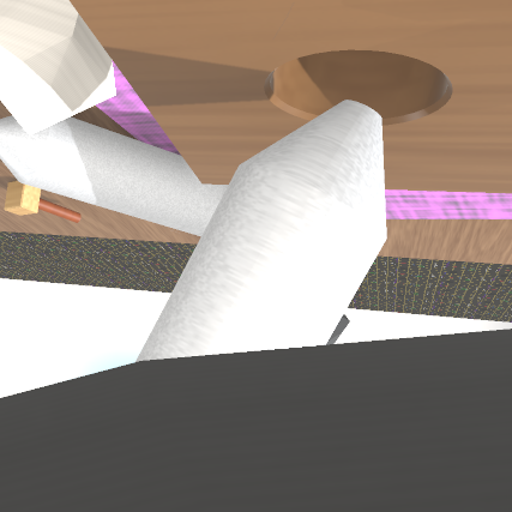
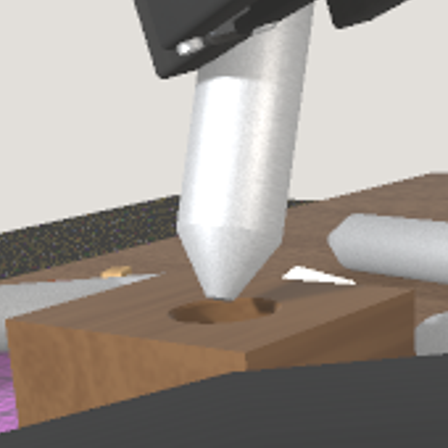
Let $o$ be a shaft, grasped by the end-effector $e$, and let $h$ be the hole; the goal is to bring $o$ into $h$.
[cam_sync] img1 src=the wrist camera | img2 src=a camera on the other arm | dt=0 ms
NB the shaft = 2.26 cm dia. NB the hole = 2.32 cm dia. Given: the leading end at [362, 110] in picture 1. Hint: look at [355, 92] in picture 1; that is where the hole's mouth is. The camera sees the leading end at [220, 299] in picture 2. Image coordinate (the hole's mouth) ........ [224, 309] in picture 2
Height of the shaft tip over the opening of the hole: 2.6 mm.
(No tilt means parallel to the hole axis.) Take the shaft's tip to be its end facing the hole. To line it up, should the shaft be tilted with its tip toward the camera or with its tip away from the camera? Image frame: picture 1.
Tilt it 6° with its tip away from the camera.
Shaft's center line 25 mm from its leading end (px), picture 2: [236, 182]
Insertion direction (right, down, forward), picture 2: [0.09, 0.94, 0.34]
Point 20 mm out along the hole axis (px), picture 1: [333, 237]
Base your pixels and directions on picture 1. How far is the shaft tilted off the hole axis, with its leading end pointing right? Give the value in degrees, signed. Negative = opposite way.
21
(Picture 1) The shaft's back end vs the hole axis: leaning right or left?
Left
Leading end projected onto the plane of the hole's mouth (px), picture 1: [365, 91]
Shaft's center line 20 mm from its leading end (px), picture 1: [288, 245]
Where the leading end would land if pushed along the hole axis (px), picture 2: [221, 311]
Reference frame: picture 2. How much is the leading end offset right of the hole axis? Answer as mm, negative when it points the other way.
-0.7
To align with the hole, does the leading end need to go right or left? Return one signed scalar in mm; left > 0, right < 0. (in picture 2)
-0.7
